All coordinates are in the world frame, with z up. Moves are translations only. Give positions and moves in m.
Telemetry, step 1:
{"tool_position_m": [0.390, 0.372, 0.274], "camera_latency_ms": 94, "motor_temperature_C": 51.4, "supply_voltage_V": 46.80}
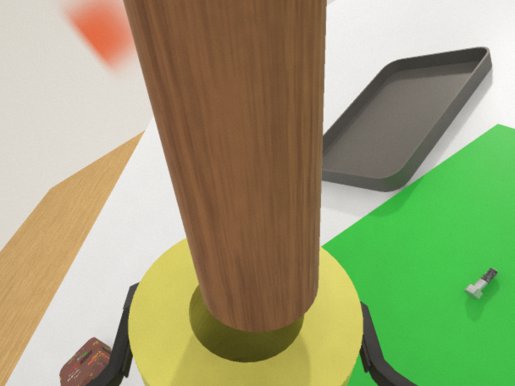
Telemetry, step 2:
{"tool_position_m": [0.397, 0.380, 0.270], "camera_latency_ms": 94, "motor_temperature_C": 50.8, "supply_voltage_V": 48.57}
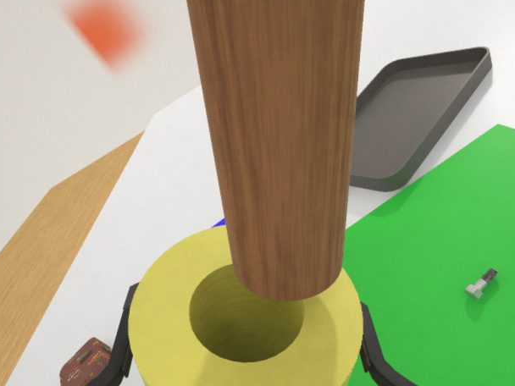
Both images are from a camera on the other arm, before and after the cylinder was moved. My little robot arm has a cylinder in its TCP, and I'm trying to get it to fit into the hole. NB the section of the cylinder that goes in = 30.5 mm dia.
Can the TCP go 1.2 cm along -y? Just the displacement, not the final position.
[0.000, -0.012, 0.000]
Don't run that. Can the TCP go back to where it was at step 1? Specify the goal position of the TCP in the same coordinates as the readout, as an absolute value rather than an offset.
[0.390, 0.372, 0.274]
